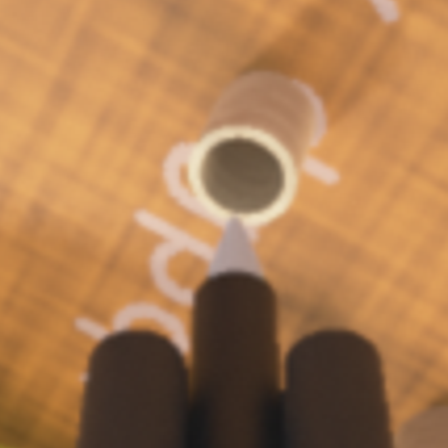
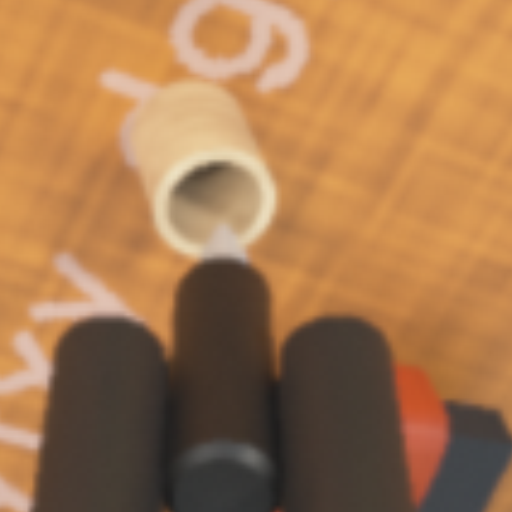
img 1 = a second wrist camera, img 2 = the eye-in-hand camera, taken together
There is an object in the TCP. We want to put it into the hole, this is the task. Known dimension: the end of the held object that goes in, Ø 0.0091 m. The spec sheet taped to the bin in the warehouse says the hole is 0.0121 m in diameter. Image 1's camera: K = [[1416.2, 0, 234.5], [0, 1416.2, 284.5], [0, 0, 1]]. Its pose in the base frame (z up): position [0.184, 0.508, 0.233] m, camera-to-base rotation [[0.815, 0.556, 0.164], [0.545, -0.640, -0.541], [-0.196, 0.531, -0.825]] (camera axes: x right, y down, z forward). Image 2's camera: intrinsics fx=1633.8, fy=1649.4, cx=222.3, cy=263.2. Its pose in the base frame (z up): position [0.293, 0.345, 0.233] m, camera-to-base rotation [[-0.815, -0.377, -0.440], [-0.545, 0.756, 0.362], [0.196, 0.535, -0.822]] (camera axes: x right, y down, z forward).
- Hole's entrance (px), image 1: (242, 176)
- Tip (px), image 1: (234, 220)
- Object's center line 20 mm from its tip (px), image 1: (234, 318)
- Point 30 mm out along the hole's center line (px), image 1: (194, 293)
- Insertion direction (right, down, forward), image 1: [0.20, -0.53, 0.82]
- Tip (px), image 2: (222, 230)
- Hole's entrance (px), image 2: (214, 204)
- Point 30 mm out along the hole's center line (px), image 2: (268, 347)
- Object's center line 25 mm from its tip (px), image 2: (222, 336)
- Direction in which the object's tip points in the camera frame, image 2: [0.00, -0.45, 0.89]
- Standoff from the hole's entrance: 8.9 mm
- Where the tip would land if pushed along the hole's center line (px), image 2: (208, 192)
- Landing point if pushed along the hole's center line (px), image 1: (247, 188)
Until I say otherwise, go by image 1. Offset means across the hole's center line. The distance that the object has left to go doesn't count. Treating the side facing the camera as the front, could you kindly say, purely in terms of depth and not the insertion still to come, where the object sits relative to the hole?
Behind it
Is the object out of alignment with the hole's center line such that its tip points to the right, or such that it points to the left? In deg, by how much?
12.7° left
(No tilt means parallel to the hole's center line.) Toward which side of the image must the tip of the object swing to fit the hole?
Right
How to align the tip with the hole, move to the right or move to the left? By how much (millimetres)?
1.3 mm left
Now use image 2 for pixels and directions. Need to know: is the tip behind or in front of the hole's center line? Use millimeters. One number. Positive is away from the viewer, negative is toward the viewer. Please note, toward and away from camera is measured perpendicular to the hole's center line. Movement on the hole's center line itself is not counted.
-1.9
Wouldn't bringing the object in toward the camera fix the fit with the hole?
No
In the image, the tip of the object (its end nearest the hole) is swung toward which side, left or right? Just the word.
right
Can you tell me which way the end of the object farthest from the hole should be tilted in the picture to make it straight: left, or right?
Right
